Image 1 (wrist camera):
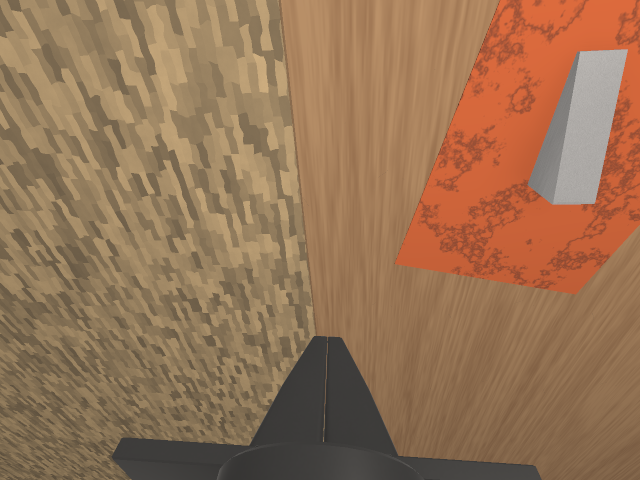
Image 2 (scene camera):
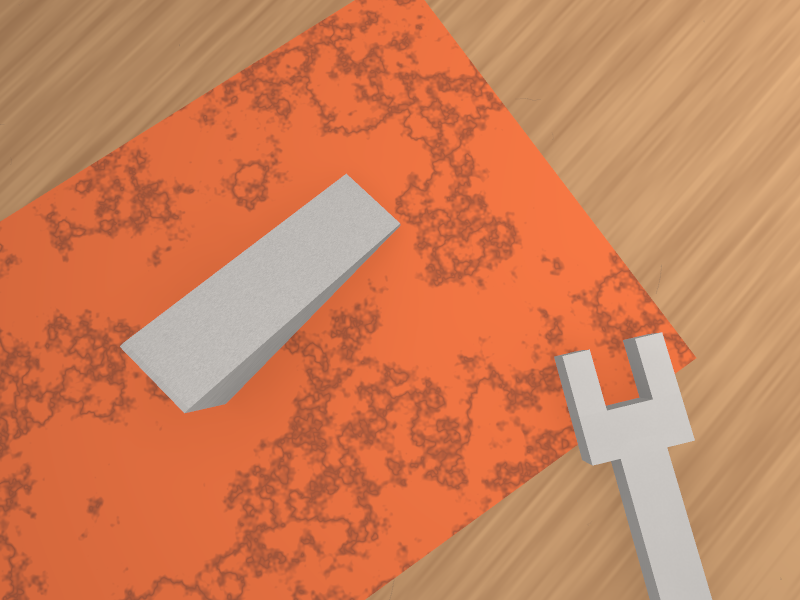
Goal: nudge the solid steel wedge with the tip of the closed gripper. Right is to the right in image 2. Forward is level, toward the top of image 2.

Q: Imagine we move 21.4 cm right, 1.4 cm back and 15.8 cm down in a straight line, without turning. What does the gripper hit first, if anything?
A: Nothing
